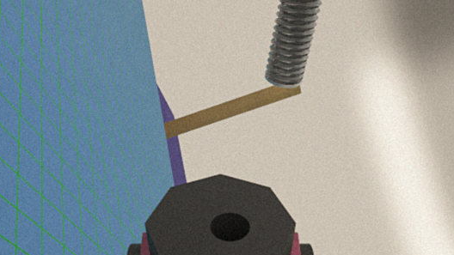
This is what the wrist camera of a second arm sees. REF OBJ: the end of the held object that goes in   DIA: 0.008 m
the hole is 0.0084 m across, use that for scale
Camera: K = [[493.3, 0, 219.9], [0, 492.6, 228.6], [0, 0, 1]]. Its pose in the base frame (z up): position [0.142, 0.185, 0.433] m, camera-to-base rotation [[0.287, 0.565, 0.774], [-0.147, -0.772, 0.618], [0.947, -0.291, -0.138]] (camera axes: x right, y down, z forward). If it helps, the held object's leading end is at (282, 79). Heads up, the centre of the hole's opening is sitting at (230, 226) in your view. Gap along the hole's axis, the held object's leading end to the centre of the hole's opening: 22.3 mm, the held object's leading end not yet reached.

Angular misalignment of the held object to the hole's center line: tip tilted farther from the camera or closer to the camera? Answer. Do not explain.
closer

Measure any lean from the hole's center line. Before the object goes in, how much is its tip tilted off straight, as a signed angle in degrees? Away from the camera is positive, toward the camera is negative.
-6°

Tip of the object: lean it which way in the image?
Right

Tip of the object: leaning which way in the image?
Left

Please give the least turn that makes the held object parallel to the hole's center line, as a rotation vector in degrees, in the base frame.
[1, -8, 5]
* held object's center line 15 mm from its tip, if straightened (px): (290, 5)
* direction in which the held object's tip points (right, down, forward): [-0.13, 0.75, 0.65]

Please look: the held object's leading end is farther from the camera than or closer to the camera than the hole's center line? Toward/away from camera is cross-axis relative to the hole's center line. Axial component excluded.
farther

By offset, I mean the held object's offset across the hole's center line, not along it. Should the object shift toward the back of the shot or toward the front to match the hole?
Toward the front

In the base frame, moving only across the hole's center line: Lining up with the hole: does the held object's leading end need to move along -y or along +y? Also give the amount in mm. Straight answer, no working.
-y, 18 mm

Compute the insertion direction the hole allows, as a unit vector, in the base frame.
[0.95, -0.08, -0.30]
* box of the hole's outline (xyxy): [210, 212, 249, 241]
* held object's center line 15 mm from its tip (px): (299, 2)
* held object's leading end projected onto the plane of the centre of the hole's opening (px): (274, 165)
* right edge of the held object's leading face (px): (301, 82)

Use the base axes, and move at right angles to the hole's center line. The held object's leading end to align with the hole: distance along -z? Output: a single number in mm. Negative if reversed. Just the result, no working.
13

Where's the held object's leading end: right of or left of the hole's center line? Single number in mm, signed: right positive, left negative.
9
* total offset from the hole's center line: 23 mm
